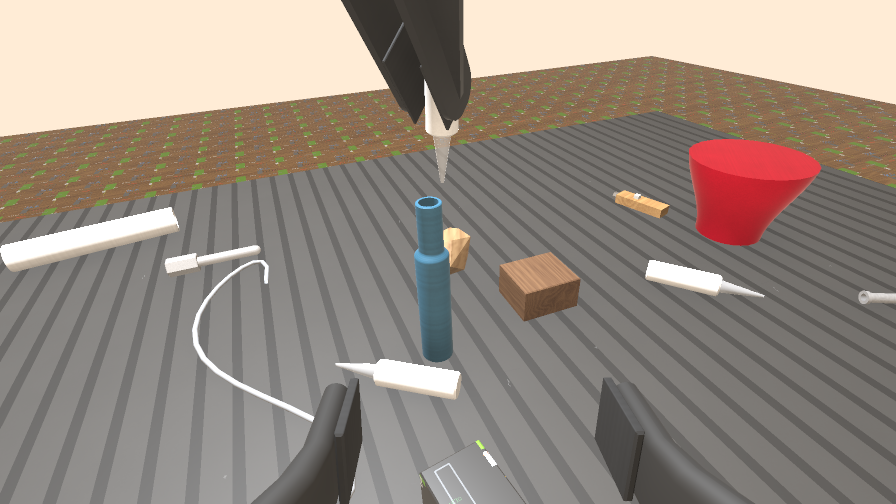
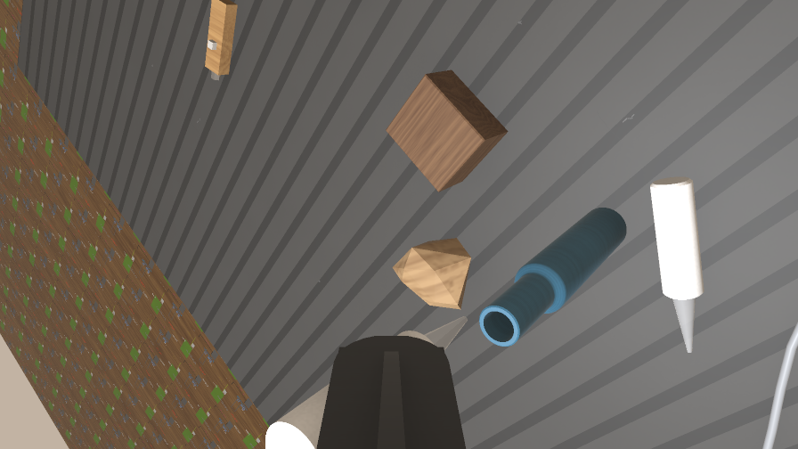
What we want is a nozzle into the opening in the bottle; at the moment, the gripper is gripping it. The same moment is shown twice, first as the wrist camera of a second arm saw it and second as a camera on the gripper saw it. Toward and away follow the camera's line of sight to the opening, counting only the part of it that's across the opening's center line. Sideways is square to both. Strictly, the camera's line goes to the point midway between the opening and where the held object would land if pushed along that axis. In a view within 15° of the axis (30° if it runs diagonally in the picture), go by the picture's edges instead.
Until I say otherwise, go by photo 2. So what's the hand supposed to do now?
Tilt the nozzle's back end 5° away from the viewer, pivoting on its tip. Move the nozzle 8 mm toward the bottom of the picture and 1 mm toward the viewer. Then guide it straight in.
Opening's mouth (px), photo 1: (428, 202)
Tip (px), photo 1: (442, 182)
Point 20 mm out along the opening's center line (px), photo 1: (425, 162)
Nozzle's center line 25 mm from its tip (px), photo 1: (442, 132)
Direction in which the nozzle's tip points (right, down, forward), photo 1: [0.00, 0.80, 0.59]
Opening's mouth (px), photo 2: (498, 326)
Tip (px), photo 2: (464, 318)
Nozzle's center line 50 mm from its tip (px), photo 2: (357, 405)
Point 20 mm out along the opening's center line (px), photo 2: (463, 358)
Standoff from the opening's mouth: 8 mm
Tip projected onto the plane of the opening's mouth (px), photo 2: (479, 307)
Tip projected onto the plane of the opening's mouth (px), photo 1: (443, 198)
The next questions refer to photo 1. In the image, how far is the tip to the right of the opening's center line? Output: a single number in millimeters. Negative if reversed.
+7
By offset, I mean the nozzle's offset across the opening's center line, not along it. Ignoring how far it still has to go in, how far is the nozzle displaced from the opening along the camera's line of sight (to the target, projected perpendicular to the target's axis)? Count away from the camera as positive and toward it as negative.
+3 mm
